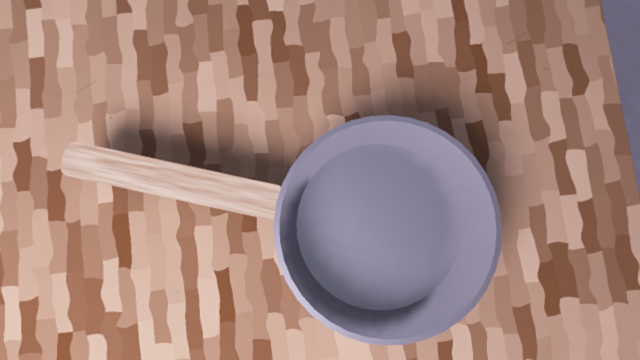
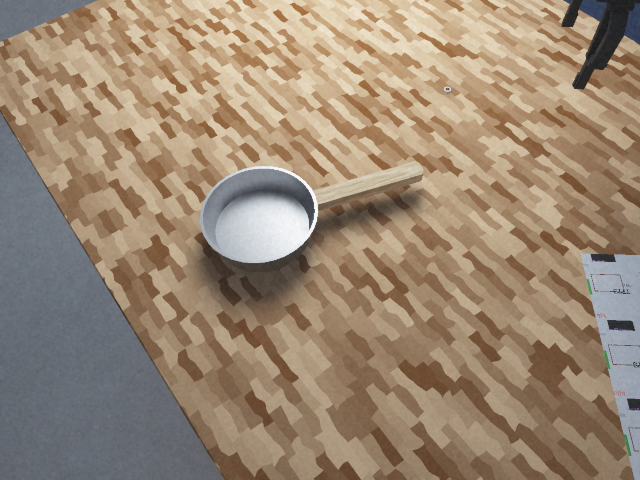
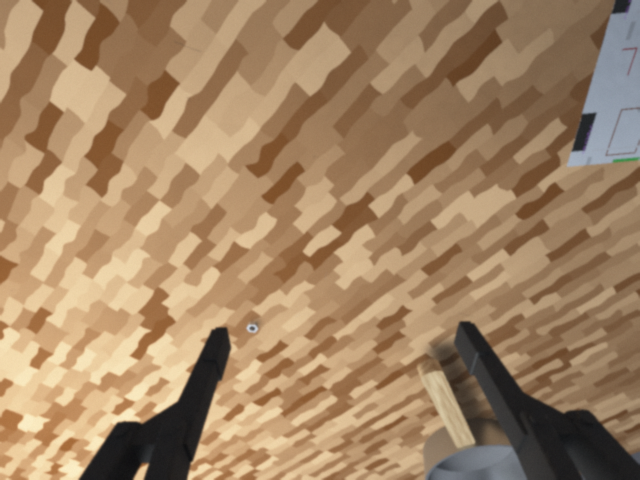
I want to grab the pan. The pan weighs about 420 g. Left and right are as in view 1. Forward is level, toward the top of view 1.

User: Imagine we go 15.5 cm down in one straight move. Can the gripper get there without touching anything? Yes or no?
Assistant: No
